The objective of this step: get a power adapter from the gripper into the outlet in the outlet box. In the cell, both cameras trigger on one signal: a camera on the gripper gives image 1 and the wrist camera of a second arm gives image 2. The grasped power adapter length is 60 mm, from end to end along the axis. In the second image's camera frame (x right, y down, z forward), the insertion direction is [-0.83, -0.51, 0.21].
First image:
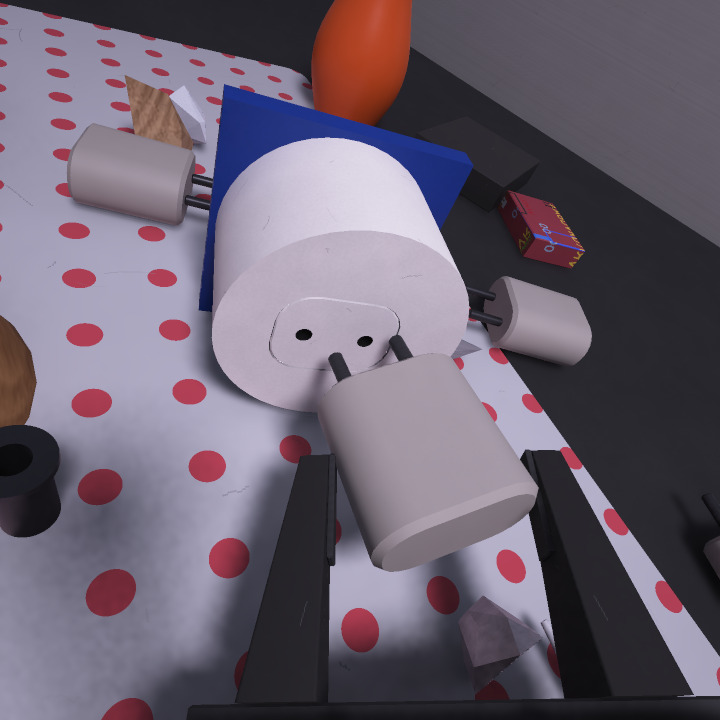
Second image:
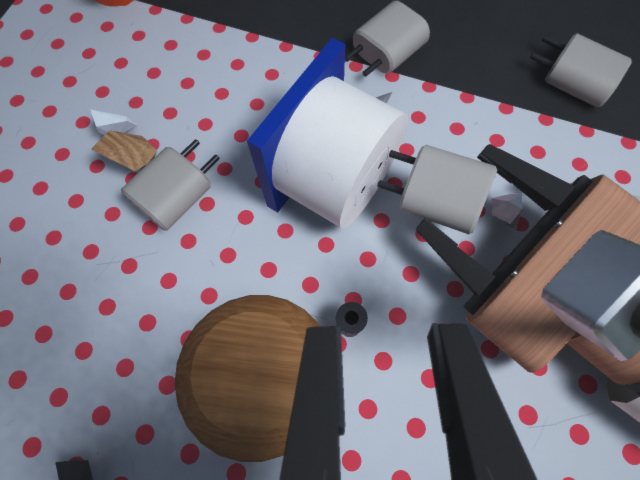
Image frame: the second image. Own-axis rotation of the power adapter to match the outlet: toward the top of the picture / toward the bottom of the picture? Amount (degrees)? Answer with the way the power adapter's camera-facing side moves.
21° up
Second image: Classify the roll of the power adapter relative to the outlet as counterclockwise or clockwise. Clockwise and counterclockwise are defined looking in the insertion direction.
counterclockwise
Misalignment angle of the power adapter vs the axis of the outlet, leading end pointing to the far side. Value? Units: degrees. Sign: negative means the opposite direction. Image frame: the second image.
1
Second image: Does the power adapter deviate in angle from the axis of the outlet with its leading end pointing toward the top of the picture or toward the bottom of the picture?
down
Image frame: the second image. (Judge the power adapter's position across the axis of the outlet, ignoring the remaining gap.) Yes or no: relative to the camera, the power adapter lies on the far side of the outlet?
Yes
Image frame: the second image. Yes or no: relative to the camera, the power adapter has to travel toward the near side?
Yes
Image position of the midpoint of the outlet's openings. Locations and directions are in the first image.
(335, 338)
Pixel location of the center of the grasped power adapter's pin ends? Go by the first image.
(365, 347)
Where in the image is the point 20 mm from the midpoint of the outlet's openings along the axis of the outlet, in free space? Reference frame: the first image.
(345, 392)
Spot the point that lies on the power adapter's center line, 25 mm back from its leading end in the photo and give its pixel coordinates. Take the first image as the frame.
(397, 411)
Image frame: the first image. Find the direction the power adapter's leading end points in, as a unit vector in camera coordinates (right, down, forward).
[-0.34, -0.70, 0.63]
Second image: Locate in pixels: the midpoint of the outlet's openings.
(371, 177)
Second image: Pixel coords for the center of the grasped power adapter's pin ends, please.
(384, 168)
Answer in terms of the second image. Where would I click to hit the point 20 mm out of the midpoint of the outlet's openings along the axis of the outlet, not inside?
(401, 193)
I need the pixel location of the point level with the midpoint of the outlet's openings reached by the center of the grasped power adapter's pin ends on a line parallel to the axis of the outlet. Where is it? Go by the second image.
(379, 165)
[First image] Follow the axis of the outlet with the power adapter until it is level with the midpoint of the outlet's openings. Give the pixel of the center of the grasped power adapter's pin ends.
(363, 340)
